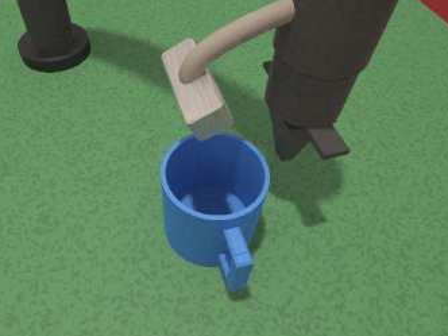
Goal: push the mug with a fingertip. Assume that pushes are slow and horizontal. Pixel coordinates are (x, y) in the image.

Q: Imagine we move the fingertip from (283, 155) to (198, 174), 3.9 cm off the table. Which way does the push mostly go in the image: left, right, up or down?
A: left

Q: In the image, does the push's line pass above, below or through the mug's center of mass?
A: Above it

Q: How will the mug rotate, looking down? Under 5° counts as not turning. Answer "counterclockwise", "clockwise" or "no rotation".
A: counterclockwise
